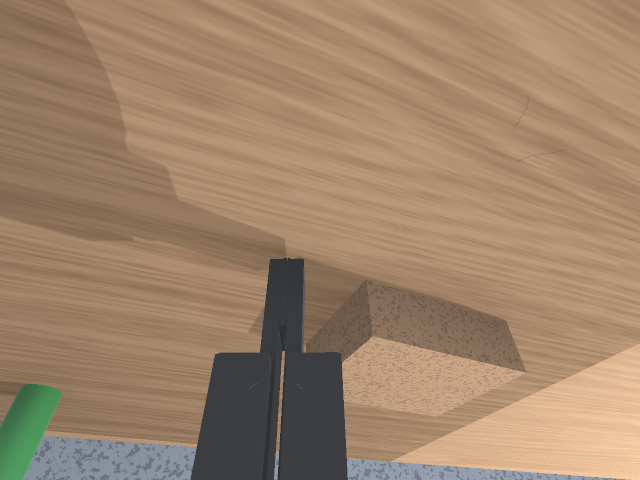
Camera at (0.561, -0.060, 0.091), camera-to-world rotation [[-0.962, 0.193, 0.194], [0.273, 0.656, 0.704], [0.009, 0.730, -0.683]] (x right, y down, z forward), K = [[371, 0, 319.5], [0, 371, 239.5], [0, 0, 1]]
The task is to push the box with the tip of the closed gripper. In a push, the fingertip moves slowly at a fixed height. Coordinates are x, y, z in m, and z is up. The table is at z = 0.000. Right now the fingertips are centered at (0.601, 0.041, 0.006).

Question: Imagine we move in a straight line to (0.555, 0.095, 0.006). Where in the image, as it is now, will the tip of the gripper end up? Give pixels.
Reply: (425, 326)

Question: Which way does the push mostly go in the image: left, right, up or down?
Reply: right

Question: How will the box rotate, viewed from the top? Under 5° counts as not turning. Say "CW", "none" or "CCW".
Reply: CW

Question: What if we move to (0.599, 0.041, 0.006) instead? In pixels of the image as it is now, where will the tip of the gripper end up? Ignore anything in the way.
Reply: (295, 271)

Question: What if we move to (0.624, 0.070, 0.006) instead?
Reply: (261, 320)
